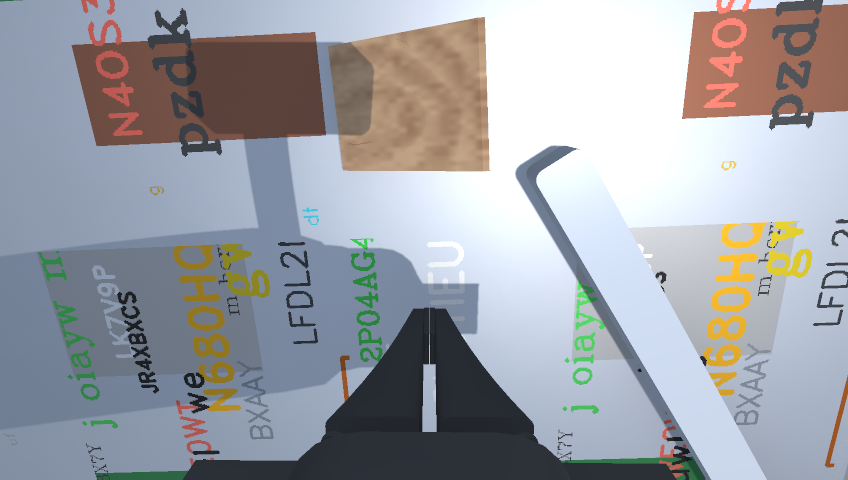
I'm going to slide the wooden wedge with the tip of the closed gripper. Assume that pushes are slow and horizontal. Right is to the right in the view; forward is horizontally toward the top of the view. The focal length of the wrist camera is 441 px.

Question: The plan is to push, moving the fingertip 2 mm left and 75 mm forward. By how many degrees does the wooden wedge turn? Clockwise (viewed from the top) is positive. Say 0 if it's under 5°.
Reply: 0

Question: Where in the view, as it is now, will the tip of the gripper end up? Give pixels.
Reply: (425, 114)

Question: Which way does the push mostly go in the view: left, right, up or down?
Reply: up

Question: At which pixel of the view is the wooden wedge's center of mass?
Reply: (425, 103)

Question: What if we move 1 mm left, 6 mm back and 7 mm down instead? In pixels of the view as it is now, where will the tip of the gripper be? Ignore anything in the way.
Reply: (425, 327)
